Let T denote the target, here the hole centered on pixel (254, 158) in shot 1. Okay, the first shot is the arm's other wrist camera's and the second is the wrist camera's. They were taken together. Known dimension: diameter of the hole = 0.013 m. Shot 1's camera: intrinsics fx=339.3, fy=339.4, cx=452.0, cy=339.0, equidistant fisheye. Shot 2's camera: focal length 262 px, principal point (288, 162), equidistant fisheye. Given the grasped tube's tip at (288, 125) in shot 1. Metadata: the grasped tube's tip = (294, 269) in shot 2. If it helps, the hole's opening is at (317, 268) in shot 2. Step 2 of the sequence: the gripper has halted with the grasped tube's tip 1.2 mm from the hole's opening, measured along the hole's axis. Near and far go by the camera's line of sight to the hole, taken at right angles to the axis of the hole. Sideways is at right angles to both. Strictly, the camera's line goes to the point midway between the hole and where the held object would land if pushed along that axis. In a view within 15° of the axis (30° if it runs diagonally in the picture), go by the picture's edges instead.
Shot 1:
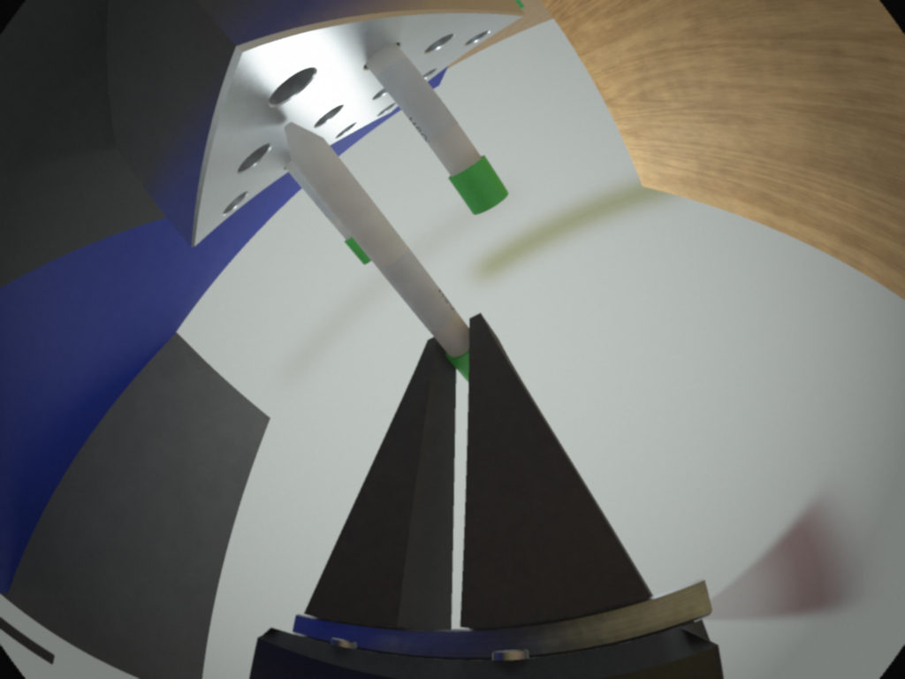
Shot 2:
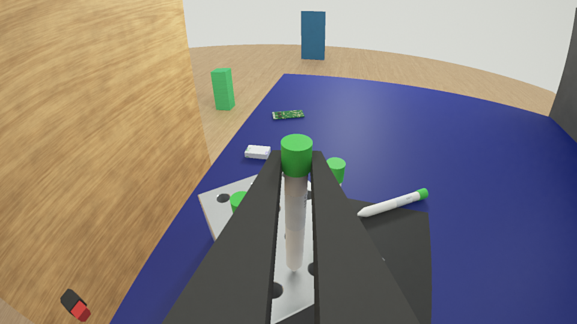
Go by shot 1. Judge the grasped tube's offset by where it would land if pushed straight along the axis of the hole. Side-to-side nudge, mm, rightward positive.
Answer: -13.8 mm
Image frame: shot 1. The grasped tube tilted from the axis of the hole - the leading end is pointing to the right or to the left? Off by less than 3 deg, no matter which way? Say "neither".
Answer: neither
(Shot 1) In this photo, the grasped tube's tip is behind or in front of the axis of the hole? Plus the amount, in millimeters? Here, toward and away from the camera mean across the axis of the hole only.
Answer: 8.8 mm in front
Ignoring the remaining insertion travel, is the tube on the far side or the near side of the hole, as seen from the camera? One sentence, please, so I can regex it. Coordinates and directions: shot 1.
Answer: It is on the near side.
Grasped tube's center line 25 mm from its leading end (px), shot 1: (337, 187)
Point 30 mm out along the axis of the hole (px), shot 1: (312, 227)
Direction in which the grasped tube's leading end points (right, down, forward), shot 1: [-0.54, -0.68, -0.48]
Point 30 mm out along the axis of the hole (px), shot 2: (319, 244)
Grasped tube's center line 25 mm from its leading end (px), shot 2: (294, 250)
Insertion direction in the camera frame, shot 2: [0.02, 0.81, 0.59]
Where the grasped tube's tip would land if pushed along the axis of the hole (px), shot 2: (294, 270)
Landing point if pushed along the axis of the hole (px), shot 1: (285, 122)
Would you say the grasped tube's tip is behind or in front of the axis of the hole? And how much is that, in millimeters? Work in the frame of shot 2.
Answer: 2.6 mm in front
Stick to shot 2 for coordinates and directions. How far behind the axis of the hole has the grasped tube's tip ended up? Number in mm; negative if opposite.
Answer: -2.6
